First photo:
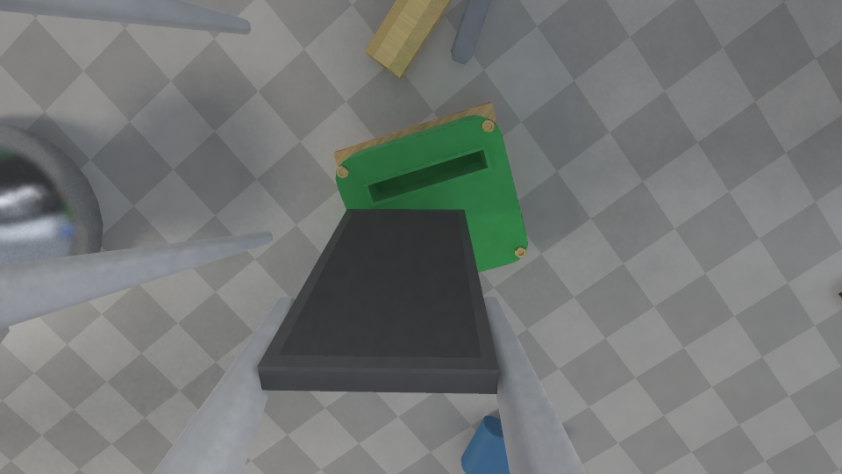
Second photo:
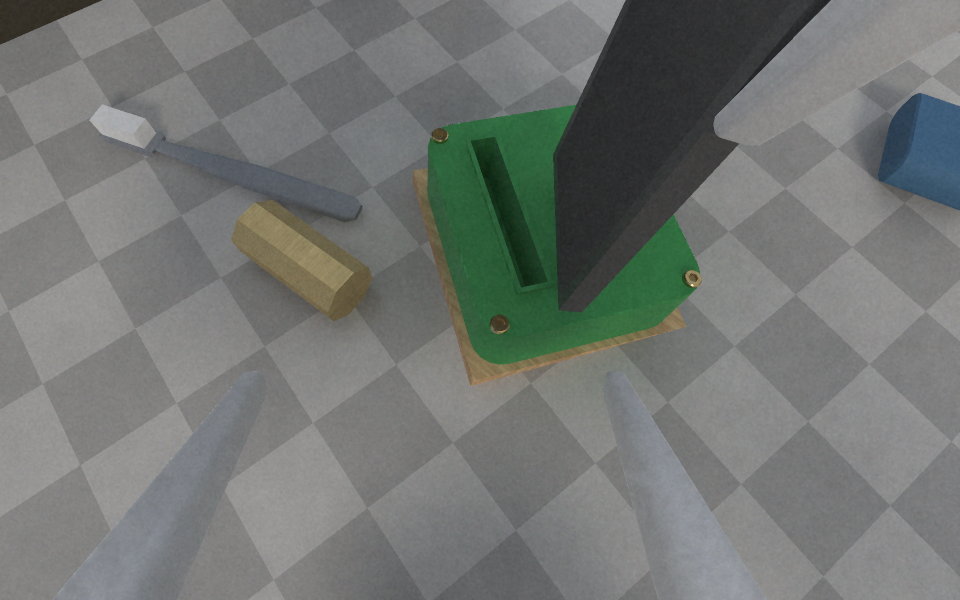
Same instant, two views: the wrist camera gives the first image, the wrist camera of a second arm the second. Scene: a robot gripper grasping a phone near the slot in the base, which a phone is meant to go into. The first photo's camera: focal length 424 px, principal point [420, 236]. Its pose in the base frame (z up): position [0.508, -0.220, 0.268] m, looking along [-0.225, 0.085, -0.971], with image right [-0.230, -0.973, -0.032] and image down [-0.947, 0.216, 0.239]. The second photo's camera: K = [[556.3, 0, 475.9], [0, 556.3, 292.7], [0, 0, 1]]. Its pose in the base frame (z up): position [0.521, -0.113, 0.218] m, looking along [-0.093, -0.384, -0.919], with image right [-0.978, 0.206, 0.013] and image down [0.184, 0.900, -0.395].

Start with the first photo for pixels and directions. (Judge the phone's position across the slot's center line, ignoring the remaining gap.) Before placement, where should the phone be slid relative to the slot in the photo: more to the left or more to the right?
It should be slid more to the right.
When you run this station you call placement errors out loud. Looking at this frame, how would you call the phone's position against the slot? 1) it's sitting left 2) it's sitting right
1
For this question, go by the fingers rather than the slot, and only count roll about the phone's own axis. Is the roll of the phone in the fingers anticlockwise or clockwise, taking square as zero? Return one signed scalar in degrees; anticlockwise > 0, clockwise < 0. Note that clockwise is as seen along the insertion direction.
0
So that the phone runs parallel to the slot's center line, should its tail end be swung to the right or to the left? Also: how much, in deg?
1° right
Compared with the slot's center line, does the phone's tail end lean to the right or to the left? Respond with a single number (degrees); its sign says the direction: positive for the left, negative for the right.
1
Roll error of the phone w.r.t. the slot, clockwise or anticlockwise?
clockwise
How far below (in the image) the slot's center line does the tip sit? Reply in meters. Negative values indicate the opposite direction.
0.0187
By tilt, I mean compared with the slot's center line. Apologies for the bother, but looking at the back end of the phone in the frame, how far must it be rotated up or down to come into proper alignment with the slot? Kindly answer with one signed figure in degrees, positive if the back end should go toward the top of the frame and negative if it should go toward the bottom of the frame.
+4°
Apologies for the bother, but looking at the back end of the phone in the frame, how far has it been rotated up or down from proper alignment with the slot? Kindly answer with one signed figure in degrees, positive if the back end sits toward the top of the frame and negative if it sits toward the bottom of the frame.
-4°
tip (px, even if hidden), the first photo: [405, 215]
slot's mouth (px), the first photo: [427, 176]
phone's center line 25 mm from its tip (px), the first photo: [402, 234]
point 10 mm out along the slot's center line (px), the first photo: [427, 180]
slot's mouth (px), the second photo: [507, 207]
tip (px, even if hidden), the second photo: [565, 229]
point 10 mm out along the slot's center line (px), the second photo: [511, 190]
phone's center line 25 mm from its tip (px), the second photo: [592, 186]
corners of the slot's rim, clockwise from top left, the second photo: [470, 140], [495, 136], [548, 281], [521, 287]
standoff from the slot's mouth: 0.0056 m
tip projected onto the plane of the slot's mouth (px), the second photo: [561, 238]
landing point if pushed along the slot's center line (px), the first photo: [406, 212]
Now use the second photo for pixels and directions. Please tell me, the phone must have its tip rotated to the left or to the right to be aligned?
To the right.
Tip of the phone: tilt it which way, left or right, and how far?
4° to the right
